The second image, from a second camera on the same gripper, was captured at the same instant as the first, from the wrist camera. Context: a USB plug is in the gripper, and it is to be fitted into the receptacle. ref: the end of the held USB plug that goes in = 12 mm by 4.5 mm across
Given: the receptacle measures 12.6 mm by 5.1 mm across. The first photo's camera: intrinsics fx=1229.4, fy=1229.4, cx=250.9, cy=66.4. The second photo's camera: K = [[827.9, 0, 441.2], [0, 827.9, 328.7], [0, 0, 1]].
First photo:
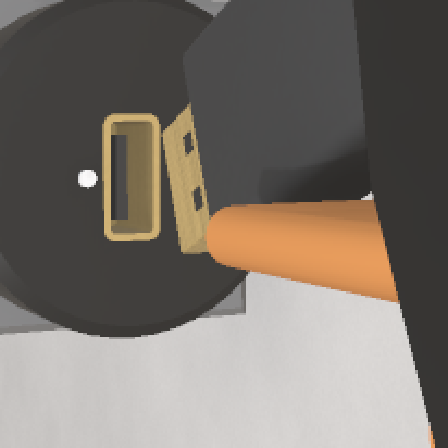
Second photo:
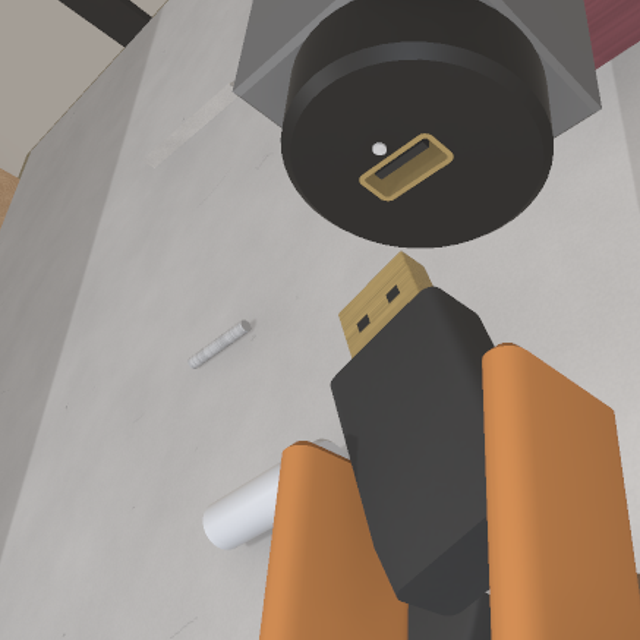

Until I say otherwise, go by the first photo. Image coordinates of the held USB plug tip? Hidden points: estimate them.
(192, 191)
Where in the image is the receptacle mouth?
(132, 177)
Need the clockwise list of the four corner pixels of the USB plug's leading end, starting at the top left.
(160, 132), (204, 132), (225, 252), (180, 254)
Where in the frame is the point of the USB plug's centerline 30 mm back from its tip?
(341, 54)
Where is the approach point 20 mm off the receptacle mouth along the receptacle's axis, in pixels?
(204, 182)
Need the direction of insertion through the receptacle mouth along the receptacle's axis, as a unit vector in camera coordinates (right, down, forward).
[-0.44, 0.05, 0.89]
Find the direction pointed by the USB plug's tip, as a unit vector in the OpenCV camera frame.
[-0.41, 0.42, 0.81]
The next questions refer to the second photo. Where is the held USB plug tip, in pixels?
(380, 290)
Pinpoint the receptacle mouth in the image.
(405, 168)
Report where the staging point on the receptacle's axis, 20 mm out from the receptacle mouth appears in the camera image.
(401, 275)
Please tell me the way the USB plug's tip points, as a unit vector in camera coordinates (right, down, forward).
[-0.28, -0.61, 0.74]
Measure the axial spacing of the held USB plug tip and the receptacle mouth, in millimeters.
24.0 mm
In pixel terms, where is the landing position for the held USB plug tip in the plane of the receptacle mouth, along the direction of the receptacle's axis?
(387, 159)
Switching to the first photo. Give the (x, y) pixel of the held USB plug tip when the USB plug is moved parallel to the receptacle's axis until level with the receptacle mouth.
(106, 183)
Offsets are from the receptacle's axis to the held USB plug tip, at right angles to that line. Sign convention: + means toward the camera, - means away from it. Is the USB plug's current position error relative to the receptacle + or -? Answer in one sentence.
The error is +.
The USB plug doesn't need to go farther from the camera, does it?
Yes, it does.
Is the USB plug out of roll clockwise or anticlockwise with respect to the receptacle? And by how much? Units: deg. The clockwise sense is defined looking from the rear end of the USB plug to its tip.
0°
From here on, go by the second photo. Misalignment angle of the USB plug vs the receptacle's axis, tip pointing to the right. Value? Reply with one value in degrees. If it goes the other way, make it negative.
-15
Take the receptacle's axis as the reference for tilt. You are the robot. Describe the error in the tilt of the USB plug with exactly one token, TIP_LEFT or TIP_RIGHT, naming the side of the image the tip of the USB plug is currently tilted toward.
TIP_LEFT
